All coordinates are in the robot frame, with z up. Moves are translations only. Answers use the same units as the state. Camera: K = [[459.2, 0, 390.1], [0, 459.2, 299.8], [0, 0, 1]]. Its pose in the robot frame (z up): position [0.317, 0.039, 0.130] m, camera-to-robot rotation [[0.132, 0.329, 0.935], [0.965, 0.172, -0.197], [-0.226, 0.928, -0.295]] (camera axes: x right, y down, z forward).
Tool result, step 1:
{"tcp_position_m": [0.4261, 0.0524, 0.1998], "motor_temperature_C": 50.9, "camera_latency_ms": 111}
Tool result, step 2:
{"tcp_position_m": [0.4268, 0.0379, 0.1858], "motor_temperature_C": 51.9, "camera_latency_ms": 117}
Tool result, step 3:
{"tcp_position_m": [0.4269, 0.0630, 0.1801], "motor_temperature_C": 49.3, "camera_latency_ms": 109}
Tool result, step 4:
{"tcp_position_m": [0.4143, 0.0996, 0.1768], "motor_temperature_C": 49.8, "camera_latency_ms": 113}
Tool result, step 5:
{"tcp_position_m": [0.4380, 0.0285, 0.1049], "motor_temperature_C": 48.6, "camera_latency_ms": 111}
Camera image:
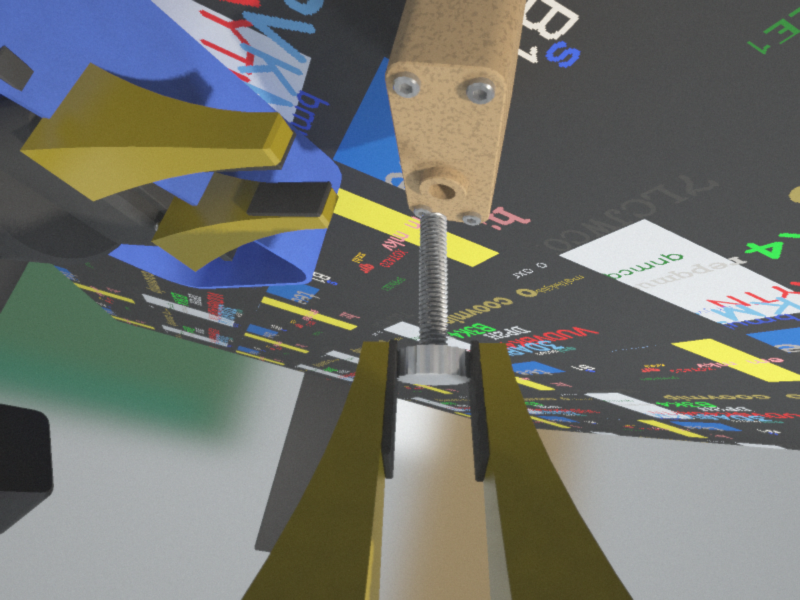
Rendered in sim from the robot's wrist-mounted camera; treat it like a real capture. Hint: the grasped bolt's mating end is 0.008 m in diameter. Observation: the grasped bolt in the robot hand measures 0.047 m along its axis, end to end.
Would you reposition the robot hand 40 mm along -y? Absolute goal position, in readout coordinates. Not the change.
[0.4380, -0.0115, 0.1049]
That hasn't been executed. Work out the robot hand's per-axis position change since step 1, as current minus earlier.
[0.0119, -0.0239, -0.0949]
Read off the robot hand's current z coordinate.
0.1049
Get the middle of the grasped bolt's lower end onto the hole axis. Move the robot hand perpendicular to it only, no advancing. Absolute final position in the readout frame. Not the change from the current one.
[0.4393, 0.0292, 0.1049]
